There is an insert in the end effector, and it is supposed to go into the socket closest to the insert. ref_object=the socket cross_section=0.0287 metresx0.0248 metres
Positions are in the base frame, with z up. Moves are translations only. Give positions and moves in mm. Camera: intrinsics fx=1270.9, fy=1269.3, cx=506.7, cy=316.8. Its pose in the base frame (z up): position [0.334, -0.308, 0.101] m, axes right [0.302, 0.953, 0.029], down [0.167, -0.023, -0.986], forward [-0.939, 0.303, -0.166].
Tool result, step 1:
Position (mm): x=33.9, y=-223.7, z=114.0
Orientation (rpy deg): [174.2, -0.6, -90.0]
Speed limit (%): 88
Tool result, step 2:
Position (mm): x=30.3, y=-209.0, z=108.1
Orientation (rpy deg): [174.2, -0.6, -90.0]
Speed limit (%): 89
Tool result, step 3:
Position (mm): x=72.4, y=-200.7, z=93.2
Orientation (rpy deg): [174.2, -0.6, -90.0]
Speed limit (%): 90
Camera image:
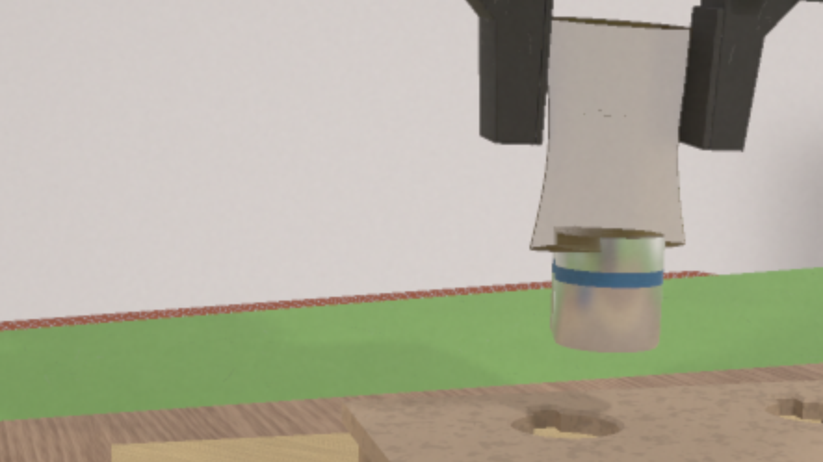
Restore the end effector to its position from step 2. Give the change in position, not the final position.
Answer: x=-42.1, y=-8.3, z=14.9
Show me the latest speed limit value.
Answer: 90%
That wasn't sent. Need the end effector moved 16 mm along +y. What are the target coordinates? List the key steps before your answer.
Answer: Now at x=72.4, y=-200.7, z=93.2
Move by x=0.0, y=16.0, z=0.0
x: 72.4 + 0.0 = 72.4
y: -200.7 + 16.0 = -184.7
z: 93.2 + 0.0 = 93.2
Answer: x=72.4, y=-184.7, z=93.2
